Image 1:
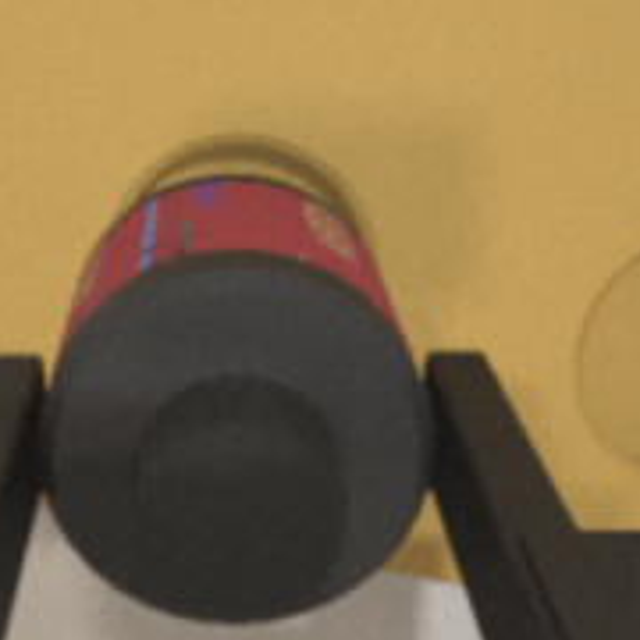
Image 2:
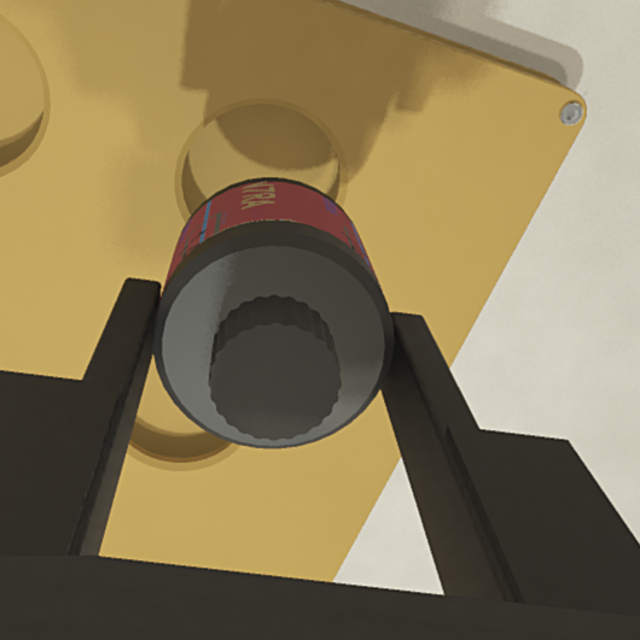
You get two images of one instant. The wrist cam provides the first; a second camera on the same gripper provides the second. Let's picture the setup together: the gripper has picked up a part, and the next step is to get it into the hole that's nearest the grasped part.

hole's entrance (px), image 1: (239, 274)
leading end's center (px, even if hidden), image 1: (229, 323)
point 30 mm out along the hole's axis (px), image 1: (232, 315)
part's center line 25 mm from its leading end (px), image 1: (233, 397)
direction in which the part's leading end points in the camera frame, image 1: [0.01, -0.39, 0.92]
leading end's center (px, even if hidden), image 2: (268, 268)
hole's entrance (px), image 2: (261, 185)
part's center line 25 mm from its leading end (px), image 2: (271, 311)
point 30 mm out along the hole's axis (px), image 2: (267, 229)
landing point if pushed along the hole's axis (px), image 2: (259, 194)
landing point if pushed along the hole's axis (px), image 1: (240, 258)

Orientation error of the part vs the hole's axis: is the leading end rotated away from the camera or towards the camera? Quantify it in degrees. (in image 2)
7.1° away

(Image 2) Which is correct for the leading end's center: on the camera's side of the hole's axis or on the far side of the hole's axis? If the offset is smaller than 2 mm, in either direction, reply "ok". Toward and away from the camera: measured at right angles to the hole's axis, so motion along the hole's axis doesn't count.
far side

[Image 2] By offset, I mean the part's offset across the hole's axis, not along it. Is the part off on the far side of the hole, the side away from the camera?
Yes

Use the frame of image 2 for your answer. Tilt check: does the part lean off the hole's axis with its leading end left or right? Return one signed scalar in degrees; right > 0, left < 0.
1.5

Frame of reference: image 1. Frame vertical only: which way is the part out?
Toward the top

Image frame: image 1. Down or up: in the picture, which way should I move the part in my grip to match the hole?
down
